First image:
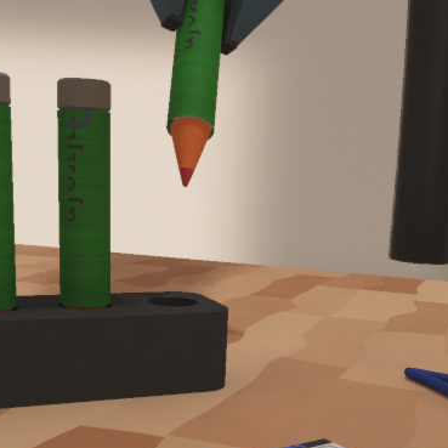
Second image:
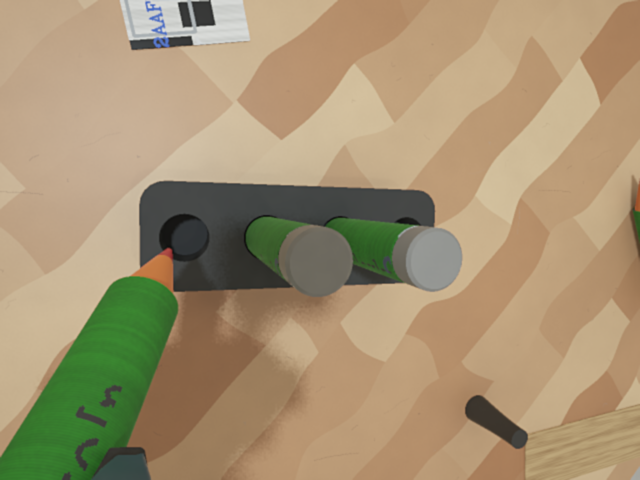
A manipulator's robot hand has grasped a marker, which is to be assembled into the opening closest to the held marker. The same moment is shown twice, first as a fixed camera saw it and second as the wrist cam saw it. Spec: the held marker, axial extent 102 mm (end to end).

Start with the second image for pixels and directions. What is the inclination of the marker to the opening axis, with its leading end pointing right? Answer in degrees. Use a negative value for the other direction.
14

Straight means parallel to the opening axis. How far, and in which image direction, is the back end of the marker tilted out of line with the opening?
14° to the left

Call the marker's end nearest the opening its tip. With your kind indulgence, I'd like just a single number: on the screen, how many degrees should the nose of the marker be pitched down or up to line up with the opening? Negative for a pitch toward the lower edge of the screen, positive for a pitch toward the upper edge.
-28°

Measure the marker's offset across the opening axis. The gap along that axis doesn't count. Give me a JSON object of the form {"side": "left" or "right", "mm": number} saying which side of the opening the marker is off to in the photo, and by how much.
{"side": "left", "mm": 4}

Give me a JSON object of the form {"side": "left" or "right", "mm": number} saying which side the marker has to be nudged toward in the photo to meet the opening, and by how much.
{"side": "right", "mm": 4}
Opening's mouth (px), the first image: (172,301)
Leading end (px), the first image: (185,185)
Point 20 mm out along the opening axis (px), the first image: (173,249)
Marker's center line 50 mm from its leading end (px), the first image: (195,73)
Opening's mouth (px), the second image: (184,237)
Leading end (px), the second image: (169,250)
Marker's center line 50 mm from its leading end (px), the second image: (100,387)
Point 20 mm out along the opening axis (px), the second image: (184,242)
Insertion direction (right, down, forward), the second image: [-0.30, -0.08, 0.95]
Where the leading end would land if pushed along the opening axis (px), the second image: (174,238)
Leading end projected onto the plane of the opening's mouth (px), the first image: (182,301)

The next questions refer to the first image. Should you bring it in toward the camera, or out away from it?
In toward the camera

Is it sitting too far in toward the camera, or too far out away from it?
Too far out away from it

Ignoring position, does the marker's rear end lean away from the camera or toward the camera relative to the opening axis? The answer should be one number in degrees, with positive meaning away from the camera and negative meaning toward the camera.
31

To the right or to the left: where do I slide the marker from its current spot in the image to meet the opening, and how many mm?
To the left, 4 mm

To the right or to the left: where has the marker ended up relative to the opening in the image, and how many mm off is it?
To the right, 4 mm
